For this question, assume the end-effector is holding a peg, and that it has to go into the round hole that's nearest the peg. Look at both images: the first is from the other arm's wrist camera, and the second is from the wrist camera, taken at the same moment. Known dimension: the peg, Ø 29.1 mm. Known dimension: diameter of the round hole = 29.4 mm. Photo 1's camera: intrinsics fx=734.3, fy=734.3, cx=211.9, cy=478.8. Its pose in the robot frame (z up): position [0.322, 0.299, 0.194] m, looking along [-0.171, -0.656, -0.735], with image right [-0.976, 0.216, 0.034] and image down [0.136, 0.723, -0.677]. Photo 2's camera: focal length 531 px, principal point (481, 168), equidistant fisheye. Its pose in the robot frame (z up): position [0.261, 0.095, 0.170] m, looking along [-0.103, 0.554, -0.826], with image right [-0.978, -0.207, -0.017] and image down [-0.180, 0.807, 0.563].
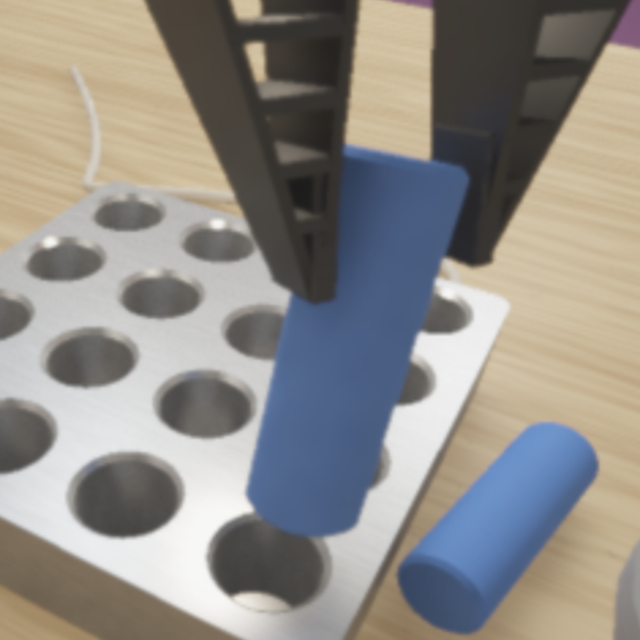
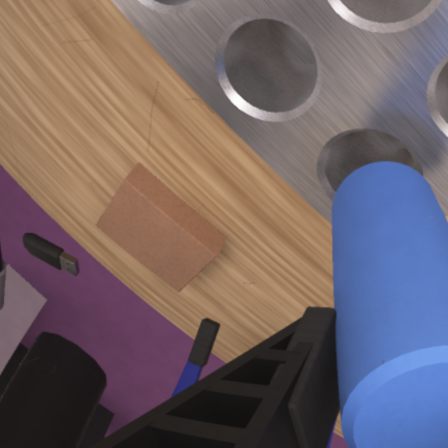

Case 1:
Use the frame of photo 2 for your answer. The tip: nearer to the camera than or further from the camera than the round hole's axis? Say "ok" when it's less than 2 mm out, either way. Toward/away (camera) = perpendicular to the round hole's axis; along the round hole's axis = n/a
nearer
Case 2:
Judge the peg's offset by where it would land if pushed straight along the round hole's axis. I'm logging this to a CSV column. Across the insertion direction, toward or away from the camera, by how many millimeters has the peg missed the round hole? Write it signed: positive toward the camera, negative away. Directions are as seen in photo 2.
2.7
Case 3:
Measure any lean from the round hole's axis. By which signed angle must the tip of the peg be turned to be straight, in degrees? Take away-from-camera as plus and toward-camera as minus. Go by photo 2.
-19°
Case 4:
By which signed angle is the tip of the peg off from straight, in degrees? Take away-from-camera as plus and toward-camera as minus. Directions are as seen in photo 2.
+19°
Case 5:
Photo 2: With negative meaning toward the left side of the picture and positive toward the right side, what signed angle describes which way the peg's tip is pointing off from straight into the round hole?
-10°
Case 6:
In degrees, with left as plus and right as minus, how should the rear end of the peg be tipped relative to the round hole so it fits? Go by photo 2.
+10°
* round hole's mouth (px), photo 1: (268, 558)
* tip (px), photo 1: (300, 509)
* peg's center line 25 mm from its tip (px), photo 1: (325, 416)
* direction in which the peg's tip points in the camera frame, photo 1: [-0.18, 0.87, 0.45]
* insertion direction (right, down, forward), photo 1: [-0.03, 0.68, 0.73]
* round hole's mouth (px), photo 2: (369, 176)
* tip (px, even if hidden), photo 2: (383, 209)
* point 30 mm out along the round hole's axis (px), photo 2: (348, 242)
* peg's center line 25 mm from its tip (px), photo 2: (393, 251)
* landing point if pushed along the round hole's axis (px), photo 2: (392, 175)
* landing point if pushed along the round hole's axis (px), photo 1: (292, 549)
